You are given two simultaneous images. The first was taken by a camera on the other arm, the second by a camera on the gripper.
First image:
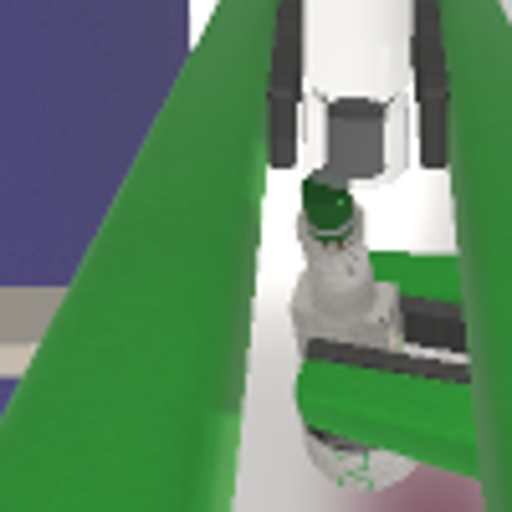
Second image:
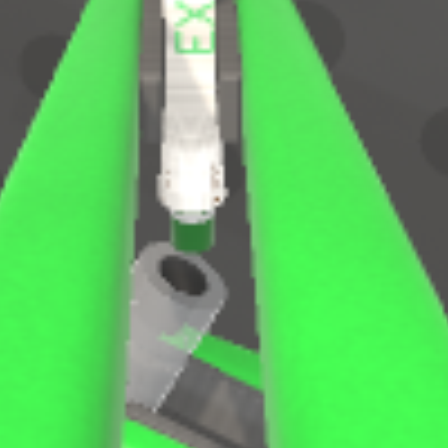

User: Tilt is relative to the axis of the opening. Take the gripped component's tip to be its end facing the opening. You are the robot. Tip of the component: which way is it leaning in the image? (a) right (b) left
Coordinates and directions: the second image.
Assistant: a
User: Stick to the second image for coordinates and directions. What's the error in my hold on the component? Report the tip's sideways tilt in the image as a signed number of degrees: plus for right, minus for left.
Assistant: 26°
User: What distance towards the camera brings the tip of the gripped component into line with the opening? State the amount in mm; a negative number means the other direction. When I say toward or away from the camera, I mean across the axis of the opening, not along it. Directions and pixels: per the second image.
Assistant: 2.8
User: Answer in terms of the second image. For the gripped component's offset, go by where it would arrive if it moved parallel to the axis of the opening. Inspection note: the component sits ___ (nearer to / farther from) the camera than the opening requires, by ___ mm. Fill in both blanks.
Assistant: Farther from, 2.8 mm
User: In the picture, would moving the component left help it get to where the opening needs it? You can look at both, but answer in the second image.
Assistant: No
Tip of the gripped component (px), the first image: (324, 185)
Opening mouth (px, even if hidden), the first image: (354, 166)
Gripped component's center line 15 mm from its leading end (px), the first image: (339, 273)
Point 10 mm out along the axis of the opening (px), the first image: (352, 257)
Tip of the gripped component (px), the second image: (192, 240)
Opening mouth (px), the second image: (183, 275)
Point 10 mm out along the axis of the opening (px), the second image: (224, 206)
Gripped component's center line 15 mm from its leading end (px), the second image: (191, 123)
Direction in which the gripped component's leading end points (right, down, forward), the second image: [0.01, 0.93, 0.38]
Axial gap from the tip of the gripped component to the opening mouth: 2.7 mm
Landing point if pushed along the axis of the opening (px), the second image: (182, 258)
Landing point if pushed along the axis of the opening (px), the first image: (325, 161)
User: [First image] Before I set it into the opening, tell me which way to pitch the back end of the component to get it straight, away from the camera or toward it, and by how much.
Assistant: Toward the camera by 26°
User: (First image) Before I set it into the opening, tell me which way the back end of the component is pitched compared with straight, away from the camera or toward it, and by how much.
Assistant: Away from the camera by 26°
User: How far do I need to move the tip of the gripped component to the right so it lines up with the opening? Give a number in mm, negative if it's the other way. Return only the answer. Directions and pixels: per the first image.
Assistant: 2.9
